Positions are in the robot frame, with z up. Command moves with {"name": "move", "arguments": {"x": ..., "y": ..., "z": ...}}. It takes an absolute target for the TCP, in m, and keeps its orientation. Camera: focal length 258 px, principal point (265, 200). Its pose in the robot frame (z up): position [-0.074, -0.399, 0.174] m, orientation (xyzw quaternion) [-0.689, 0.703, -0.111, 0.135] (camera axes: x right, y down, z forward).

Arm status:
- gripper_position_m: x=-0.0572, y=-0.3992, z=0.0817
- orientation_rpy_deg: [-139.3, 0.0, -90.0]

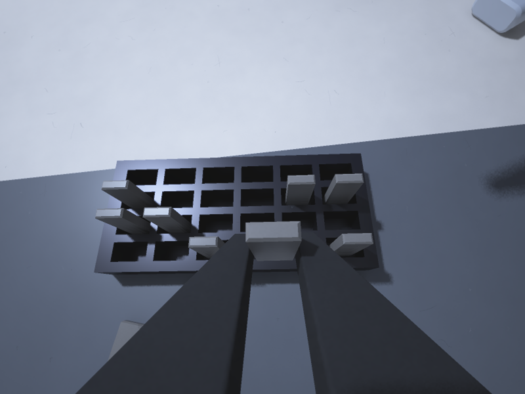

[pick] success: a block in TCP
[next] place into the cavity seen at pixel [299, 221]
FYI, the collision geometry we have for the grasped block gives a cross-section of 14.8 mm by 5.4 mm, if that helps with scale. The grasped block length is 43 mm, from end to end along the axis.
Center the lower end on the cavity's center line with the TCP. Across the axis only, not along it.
{"name": "move", "arguments": {"x": -0.0309, "y": -0.4150, "z": 0.0817}}
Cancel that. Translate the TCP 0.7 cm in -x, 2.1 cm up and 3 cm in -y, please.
{"name": "move", "arguments": {"x": -0.0642, "y": -0.4292, "z": 0.1027}}
